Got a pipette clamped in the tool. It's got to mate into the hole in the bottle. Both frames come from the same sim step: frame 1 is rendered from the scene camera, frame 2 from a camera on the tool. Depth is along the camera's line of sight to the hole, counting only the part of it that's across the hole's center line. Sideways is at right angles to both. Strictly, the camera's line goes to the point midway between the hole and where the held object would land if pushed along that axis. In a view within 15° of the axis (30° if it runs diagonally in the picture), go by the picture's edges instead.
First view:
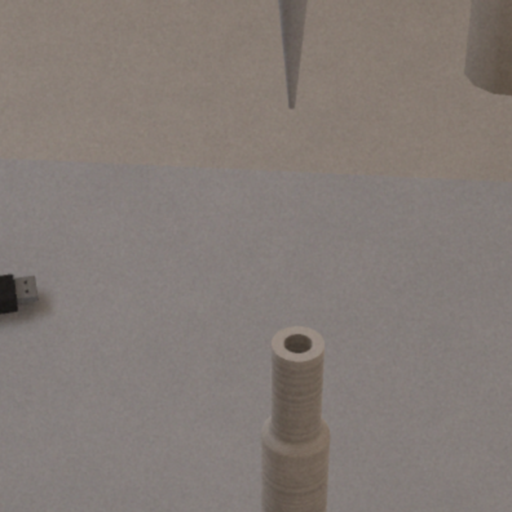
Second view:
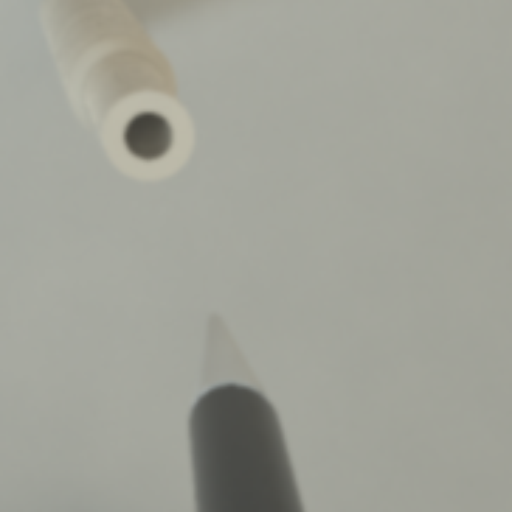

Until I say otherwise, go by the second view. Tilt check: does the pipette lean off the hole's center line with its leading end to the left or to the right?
Right
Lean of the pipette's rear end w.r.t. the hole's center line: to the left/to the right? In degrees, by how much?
4.5° left
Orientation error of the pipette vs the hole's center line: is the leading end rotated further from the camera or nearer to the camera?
Further
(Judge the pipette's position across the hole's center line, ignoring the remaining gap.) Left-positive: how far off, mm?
3.3 mm
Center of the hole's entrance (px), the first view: (298, 343)
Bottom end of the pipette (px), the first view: (291, 107)
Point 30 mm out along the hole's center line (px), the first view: (300, 256)
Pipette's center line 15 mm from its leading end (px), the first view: (292, 47)
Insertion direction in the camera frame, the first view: [0.03, 0.76, 0.65]
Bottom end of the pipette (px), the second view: (215, 320)
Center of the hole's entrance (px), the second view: (148, 136)
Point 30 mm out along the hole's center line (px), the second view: (178, 190)
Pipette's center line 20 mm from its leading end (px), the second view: (226, 386)
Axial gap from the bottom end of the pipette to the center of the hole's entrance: 73.2 mm
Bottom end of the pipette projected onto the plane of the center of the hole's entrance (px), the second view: (129, 144)
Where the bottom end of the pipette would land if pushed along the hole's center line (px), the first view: (287, 339)
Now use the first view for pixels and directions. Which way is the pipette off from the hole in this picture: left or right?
left
